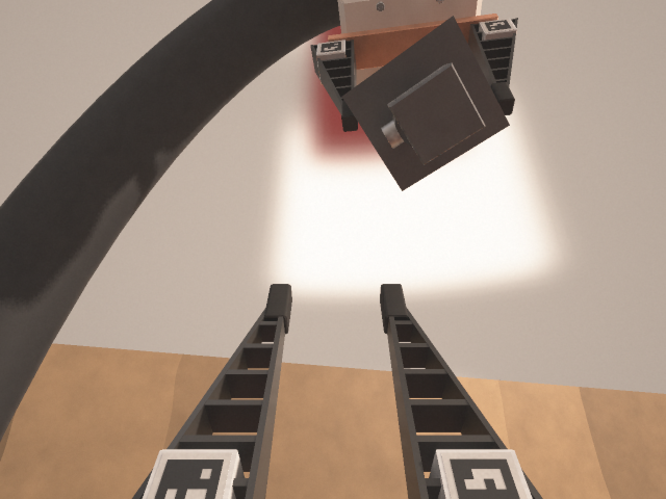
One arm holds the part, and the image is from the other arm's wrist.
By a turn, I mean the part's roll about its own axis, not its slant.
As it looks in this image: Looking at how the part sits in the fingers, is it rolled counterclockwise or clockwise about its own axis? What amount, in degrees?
28° counterclockwise
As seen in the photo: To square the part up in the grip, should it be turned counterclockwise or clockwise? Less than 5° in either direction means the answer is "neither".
Clockwise
